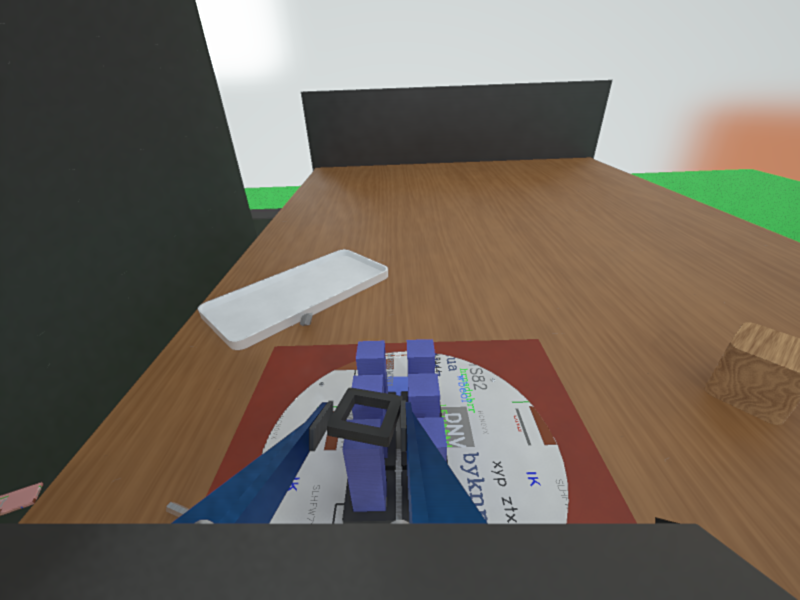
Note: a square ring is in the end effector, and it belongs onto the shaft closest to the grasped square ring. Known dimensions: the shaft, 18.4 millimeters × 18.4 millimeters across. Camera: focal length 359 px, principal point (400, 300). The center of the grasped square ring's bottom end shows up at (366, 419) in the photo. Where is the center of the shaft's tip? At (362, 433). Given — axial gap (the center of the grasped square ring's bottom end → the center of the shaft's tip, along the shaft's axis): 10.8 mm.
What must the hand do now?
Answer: Swing the square ring's top 5 degrees left and 8 degrees to the near side, pivoting on its bottom. Turn it 13 degrees counterclockwise, as seen from its top. Shift the square ring 3 mm left and 1 mm to the far side. Then slide it straight on.

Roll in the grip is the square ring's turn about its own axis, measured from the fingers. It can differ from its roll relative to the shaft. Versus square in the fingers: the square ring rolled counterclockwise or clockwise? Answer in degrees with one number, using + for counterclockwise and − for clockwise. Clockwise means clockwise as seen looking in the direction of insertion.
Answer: -13

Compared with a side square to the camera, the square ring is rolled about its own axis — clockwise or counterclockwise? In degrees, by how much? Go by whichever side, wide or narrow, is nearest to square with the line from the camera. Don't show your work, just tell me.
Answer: clockwise, 18 degrees
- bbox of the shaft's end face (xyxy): [342, 418, 380, 449]
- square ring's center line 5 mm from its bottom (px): (366, 411)
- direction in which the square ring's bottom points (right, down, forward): [-0.02, 0.92, 0.40]
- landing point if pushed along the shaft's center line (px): (368, 433)
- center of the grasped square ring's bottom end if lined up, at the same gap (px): (360, 419)
